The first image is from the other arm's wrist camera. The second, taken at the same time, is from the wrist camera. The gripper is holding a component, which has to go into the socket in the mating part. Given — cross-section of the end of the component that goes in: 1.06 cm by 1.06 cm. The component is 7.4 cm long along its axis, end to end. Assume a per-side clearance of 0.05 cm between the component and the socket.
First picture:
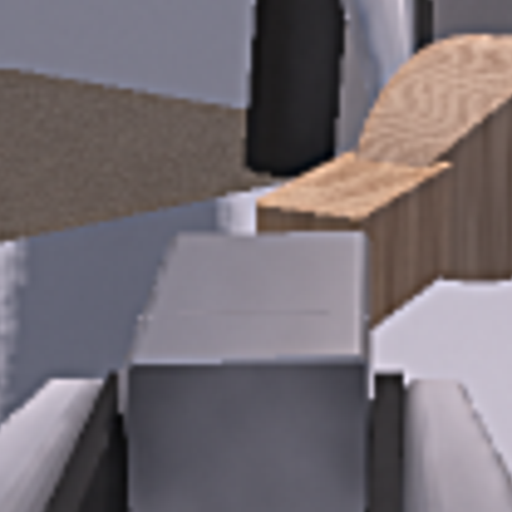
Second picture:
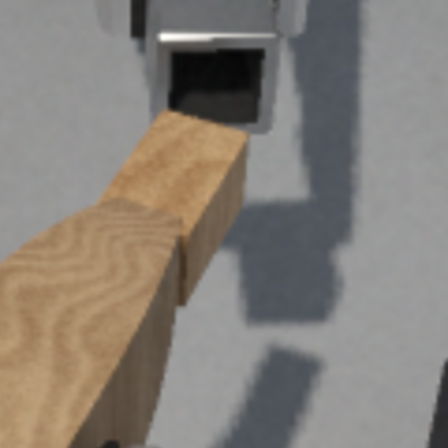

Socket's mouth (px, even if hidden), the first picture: x=271, y=327
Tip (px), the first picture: x=307, y=268
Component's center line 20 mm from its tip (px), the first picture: x=405, y=207
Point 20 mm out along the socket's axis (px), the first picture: x=284, y=241
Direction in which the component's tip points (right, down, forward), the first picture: [-0.41, 0.14, -0.90]
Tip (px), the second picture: x=204, y=155
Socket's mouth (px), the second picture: x=215, y=87
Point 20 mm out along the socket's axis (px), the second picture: x=230, y=192
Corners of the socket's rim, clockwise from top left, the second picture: x=170, y=50, x=265, y=48, x=257, y=123, x=167, y=125
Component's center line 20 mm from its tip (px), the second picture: x=134, y=266
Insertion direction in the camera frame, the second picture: [0.00, -0.62, 0.78]
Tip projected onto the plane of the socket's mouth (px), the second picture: x=196, y=88
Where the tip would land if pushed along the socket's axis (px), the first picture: x=301, y=328

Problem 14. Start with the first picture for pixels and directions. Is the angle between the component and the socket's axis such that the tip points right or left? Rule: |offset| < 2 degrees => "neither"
Left

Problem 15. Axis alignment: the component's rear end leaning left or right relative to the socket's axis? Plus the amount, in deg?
26 degrees right

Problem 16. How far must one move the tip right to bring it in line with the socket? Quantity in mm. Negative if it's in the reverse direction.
-2.3

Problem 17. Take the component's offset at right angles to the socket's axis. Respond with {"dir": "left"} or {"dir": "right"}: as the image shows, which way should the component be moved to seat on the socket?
{"dir": "left"}
